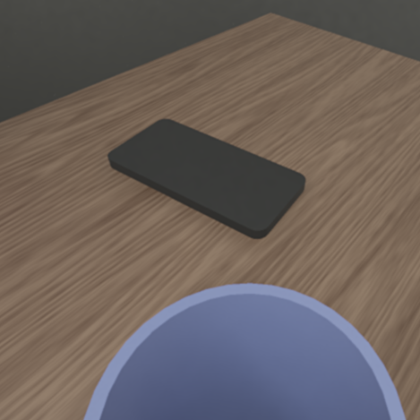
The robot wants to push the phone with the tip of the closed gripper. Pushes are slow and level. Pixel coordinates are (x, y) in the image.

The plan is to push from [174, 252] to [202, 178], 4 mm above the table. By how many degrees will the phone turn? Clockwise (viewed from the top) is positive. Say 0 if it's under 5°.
0

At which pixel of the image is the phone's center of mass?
[205, 170]

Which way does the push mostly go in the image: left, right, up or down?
up
